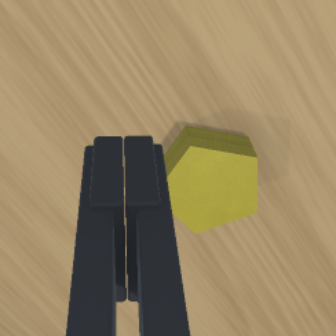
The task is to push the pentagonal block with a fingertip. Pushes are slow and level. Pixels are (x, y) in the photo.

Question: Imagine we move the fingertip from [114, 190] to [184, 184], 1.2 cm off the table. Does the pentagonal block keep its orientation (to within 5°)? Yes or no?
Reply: Yes

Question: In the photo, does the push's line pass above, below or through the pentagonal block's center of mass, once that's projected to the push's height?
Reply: Through it

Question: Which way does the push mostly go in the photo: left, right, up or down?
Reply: right
